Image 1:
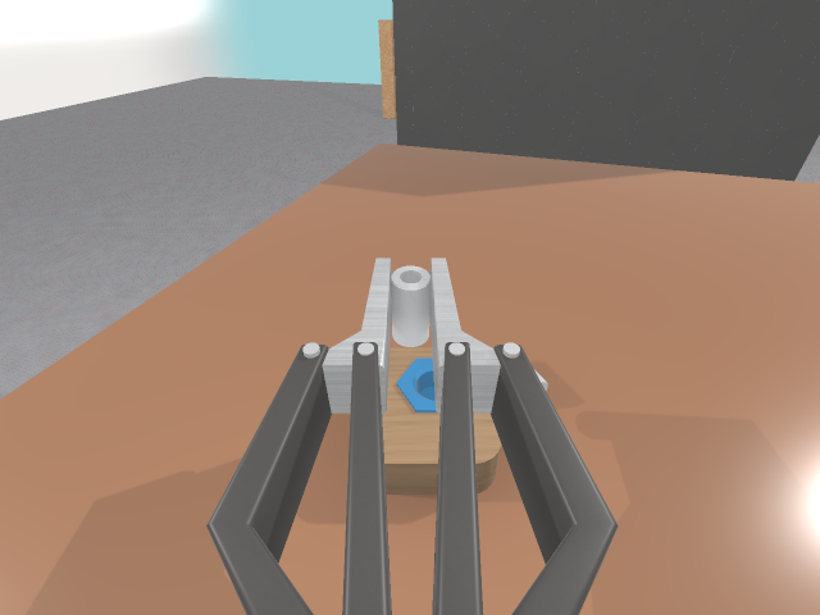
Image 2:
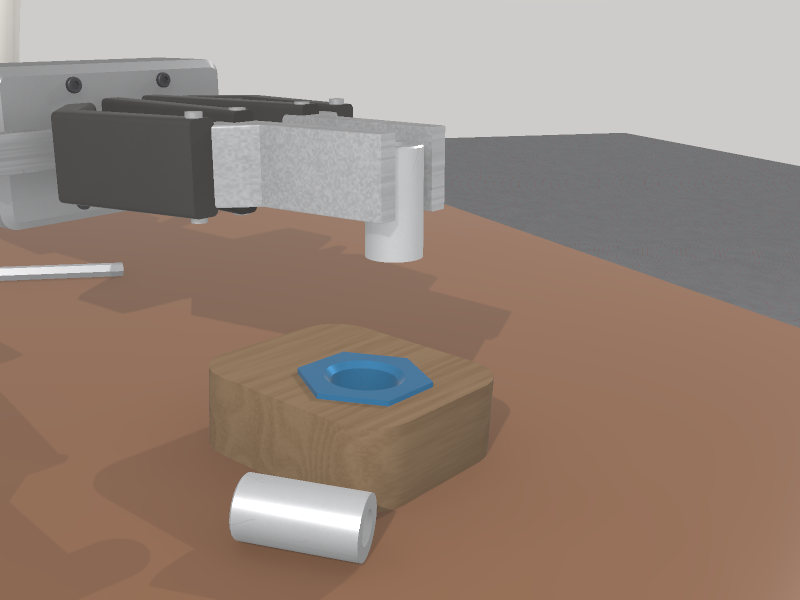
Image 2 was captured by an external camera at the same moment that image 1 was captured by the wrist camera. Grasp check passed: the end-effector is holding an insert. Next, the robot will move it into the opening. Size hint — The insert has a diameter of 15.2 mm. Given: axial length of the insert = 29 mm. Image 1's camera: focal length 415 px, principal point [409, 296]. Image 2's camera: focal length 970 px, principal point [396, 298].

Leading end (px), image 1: [410, 334]
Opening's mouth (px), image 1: [436, 382]
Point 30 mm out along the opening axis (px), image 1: [437, 332]
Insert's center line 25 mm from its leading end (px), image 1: [410, 285]
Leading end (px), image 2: [394, 255]
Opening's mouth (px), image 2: [364, 374]
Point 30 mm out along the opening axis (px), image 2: [369, 263]
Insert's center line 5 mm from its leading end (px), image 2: [394, 236]
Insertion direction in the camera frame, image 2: [-0.05, 0.96, 0.29]
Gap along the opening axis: 30.0 mm
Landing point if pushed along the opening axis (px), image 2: [388, 363]
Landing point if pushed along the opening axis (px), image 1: [411, 384]

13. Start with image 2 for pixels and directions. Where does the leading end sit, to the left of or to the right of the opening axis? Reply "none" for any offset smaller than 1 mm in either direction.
Right

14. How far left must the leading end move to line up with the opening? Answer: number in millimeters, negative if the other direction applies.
6.2

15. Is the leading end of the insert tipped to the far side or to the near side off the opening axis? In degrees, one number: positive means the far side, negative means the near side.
-1

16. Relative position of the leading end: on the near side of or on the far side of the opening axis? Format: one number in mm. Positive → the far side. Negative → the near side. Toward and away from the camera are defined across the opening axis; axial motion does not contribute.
9.1

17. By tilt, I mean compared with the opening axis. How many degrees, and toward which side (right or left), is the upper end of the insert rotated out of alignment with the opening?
3° to the left
